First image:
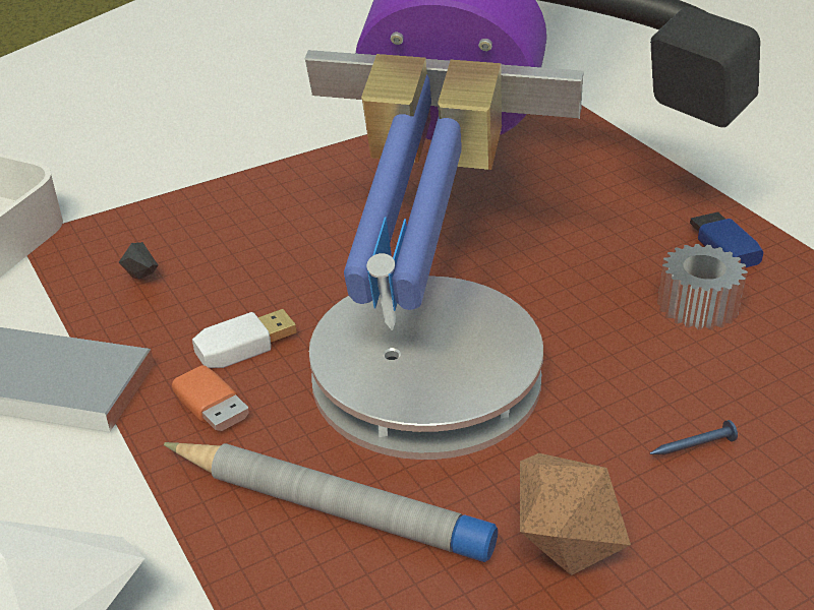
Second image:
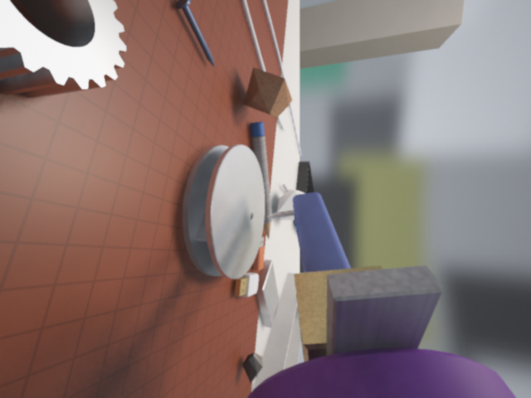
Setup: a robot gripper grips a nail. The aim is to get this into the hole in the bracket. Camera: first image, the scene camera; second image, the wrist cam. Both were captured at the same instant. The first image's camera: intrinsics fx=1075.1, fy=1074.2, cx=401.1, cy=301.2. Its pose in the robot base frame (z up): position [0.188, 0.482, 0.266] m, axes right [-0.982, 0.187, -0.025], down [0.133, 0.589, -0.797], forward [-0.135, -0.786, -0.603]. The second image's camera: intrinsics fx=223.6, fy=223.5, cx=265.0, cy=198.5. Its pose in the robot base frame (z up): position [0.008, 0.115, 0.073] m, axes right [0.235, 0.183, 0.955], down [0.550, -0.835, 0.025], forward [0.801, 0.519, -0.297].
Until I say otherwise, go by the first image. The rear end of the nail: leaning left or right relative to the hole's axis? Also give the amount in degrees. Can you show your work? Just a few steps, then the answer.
Tip at (391, 329)
30 mm back along its center line: (383, 280)
If it were straight, that would be at (389, 260)
The difference has a component of 6.5 px left
At about 2.98 px/mm, that's 6.5 / 2.98 = 2.2 mm
Its rear end leans asin(2.2 / 30) = 4° that way, so its tip points right
Answer: left, 4°
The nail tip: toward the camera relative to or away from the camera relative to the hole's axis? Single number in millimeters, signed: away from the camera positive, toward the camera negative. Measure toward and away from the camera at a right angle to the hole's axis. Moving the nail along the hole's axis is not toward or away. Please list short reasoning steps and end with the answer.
The first image: tip at (391, 329), hole at (391, 354)
The second image: tip at (267, 216), hole at (252, 216)
Let g be the gap along the axis, d the offset away from the first image's camera, and s the offset to the right in the first image
s ≈ 0.4 mm
In the first image it looks 8.7 mm out along the axis: 0.77 g + 0.64 d = 8.7
In the second image it looks 10.6 mm out along the axis: 0.94 g - 0.21 d - 0.28 s = 10.6
Solving: g = 11.4 mm, d = -0.1 mm
Answer: -0.1
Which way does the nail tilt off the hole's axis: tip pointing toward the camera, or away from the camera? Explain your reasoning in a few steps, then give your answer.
If it were straight, the nail would be seen about 51° from end-on
It's seen about 34° from end-on
Its rear end leans 51 - 34 = 17° toward the camera, so its tip points away from the camera
Answer: away
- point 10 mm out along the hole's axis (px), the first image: (390, 332)
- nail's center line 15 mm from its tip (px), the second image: (288, 213)
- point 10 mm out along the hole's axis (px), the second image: (265, 217)
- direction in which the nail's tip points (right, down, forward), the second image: [-0.99, 0.15, 0.03]
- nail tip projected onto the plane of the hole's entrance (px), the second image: (252, 216)
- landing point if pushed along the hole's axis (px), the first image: (392, 354)
